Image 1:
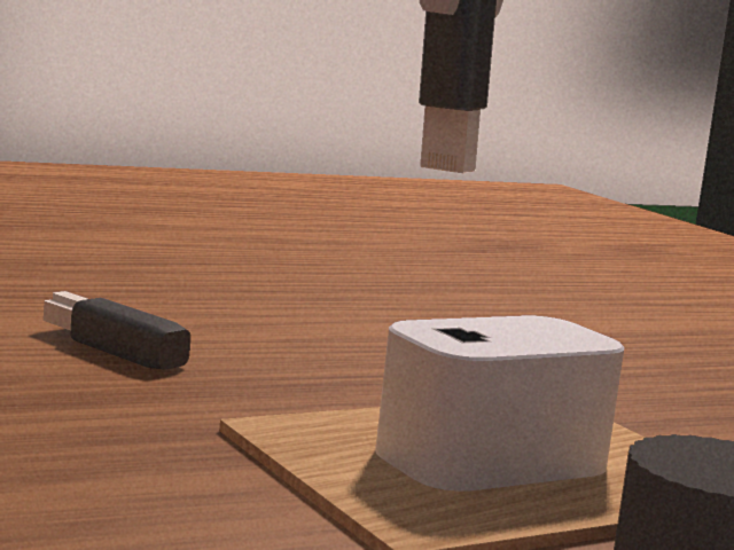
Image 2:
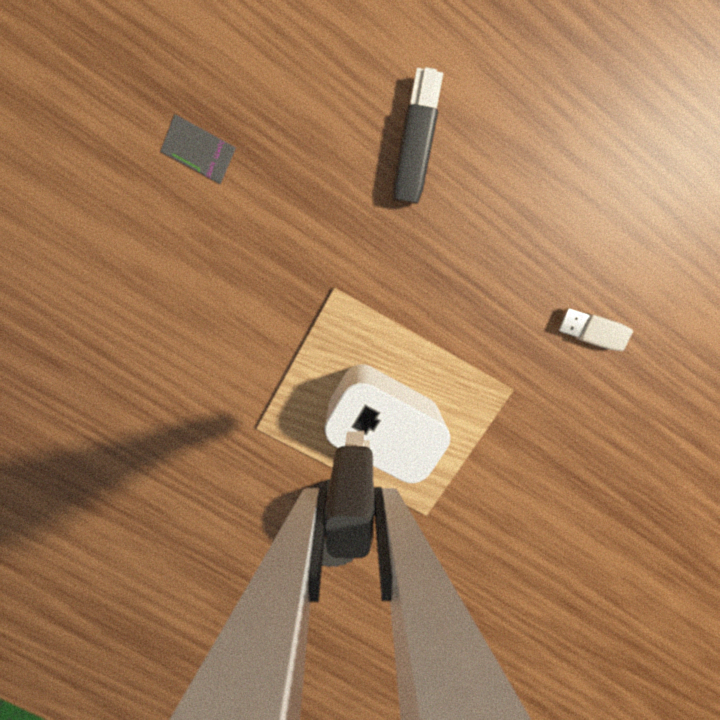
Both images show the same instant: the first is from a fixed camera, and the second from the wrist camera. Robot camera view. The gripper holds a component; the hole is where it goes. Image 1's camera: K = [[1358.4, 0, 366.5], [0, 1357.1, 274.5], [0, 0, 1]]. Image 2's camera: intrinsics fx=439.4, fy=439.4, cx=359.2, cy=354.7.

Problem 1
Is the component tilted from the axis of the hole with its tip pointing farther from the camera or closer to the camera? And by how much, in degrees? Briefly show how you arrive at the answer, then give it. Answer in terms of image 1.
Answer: If it were straight, the component would be seen about 83° from end-on
It's seen about 83° from end-on
Its tail end leans 83 - 83 = 0°
Final answer: 0°
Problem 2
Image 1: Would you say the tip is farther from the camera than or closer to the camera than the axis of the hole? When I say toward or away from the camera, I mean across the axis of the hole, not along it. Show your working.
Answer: Image 1: tip at [447, 169], hole at [461, 335]
Image 2: tip at [355, 445], hole at [365, 419]
Let g be the gap along the axis, d the offset away from image 1's camera, and s the offset to the right in image 1
s ≈ -8.1 mm
In image 1 it looks 39.2 mm out along the axis: 0.97 g + 0.24 d = 39.2
In image 2 it looks -4.3 mm across the axis (right is positive): 0.92 d + 0.38 s = -4.3
Solving: g = 40.7 mm, d = -1.3 mm
Final answer: Closer
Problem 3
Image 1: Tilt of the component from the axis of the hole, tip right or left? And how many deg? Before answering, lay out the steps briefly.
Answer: Tip at [447, 169]
30 mm back along its center line: [458, 43]
If it were straight, that would be at [462, 43]
The difference has a component of 4.2 px left
At about 4.25 px/mm, that's 4.2 / 4.25 = 1.0 mm
Its tail end leans asin(1.0 / 30) = 2° that way, so its tip points right
Final answer: Right, 2°
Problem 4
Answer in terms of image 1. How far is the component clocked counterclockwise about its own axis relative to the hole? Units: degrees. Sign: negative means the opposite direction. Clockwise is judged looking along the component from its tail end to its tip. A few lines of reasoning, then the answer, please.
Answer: Across its tip, its midline runs from [426, 166] to [469, 172]
Matched to the hole, that would run from [434, 165] to [461, 173]
So it's rolled about 29° counterclockwise
Final answer: 29
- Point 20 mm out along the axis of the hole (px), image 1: [471, 256]
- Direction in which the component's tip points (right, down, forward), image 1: [-0.07, 0.98, 0.21]
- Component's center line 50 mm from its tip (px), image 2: [349, 525]
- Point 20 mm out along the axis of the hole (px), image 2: [366, 438]
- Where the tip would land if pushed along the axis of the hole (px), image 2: [355, 406]
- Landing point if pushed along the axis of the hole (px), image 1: [428, 332]
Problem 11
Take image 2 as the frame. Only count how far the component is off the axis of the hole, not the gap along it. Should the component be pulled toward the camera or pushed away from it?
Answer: pushed
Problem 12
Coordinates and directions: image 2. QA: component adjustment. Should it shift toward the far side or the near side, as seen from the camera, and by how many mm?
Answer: Far side, 6.9 mm
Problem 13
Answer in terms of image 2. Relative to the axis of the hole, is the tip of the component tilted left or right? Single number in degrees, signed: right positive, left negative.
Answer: 1
